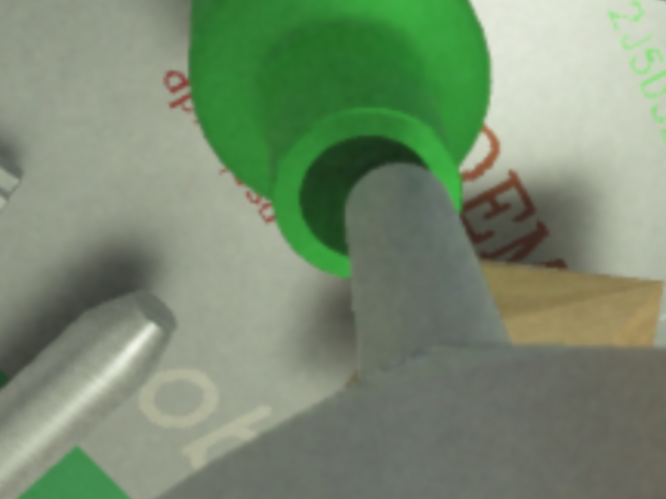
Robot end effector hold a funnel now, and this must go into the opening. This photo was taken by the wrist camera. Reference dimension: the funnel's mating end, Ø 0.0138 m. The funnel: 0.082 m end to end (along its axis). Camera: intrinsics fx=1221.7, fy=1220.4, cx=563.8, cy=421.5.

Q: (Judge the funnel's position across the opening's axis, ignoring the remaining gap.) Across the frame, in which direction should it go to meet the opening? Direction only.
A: left

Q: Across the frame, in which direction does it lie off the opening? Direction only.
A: right

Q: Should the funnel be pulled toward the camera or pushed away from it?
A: pushed
